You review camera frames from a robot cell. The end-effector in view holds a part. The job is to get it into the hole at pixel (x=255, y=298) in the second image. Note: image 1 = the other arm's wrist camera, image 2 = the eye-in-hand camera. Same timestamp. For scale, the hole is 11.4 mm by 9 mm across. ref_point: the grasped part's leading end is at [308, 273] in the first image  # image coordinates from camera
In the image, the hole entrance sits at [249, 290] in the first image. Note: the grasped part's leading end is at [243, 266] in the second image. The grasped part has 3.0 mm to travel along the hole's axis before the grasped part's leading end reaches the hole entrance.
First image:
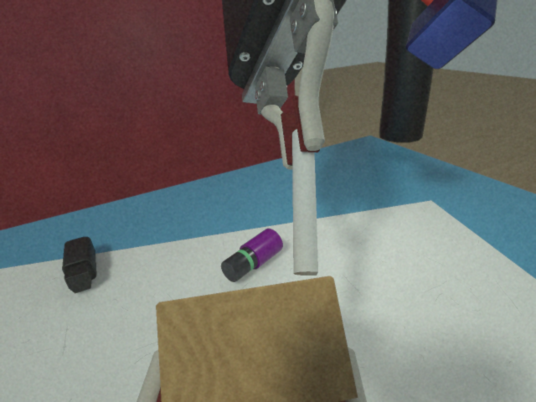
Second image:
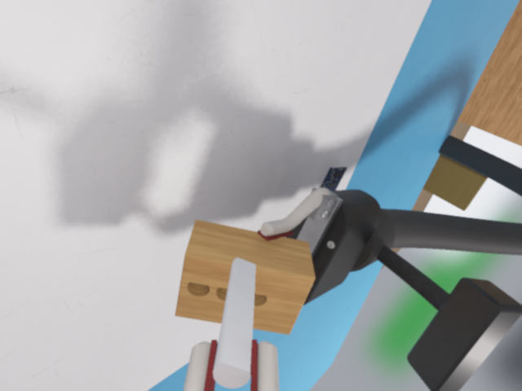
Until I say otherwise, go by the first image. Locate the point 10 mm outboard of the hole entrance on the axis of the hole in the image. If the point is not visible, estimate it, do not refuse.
[245, 259]
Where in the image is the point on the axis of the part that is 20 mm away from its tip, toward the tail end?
[307, 221]
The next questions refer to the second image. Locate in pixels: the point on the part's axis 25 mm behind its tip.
[239, 301]
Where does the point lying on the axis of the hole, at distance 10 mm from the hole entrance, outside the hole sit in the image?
[255, 314]
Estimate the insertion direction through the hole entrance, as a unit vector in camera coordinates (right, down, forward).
[0.01, -0.51, 0.86]
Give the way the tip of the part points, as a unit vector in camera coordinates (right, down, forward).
[0.01, -0.35, 0.94]
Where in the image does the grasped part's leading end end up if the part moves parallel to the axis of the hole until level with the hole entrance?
[244, 261]
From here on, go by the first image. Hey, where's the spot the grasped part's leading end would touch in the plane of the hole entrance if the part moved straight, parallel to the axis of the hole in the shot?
[310, 282]
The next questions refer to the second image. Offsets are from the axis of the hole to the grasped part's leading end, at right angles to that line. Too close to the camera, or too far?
Too close.
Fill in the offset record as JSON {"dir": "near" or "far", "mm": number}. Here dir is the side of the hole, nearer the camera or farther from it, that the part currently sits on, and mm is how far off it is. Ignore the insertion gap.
{"dir": "near", "mm": 24.4}
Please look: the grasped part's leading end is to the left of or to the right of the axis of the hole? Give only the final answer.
left
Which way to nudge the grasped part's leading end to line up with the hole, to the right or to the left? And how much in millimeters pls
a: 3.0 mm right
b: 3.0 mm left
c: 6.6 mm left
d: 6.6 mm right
d
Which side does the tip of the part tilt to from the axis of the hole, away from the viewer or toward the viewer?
away
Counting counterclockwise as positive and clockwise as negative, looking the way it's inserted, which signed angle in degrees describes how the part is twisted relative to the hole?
-10°
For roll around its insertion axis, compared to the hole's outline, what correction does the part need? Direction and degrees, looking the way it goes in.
Counterclockwise 10°
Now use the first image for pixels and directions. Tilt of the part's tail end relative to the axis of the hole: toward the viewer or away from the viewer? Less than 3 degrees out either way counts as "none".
away
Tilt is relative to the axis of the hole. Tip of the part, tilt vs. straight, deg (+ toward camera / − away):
4°
